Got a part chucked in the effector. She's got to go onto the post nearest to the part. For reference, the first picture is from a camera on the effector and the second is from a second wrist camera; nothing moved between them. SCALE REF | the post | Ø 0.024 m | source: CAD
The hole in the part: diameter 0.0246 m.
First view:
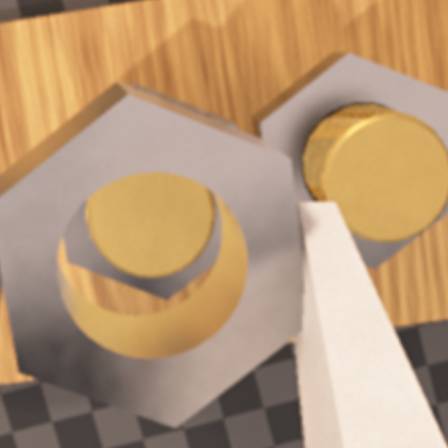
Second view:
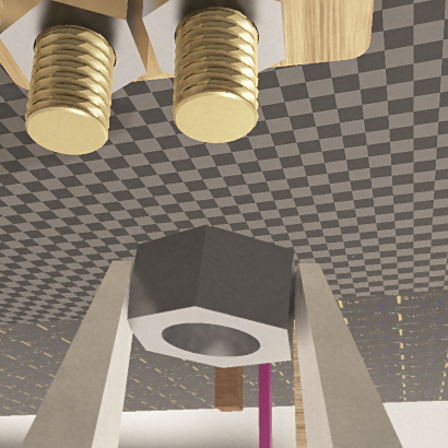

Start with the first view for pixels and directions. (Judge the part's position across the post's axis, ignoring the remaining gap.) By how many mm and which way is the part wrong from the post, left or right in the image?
1.9 mm left

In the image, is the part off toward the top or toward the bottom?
Top

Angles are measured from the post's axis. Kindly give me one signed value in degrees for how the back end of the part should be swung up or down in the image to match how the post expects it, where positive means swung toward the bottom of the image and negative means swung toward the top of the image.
-2.5°

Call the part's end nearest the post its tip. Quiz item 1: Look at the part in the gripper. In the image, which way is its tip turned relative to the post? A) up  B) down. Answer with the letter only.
A

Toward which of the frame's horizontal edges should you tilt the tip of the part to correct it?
Toward the bottom edge

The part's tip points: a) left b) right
a
